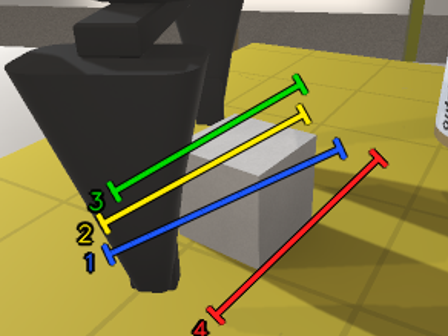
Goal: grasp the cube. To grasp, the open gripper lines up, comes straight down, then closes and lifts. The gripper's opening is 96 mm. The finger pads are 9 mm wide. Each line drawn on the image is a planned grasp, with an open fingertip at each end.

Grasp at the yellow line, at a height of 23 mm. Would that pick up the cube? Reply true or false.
true
